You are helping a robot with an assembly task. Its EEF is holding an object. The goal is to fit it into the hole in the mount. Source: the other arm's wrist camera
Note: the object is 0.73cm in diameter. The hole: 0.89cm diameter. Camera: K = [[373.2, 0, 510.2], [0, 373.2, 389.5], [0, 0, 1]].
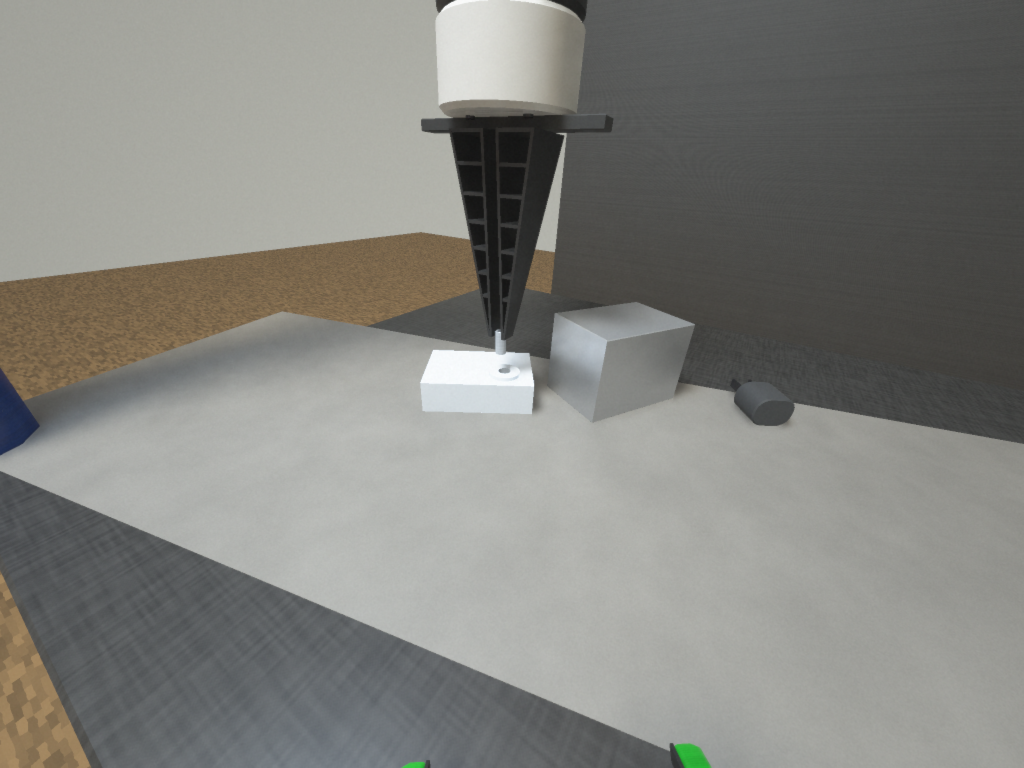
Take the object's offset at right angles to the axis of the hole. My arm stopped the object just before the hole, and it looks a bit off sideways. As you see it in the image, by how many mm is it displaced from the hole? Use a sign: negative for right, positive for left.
+3 mm
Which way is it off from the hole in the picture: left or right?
Left
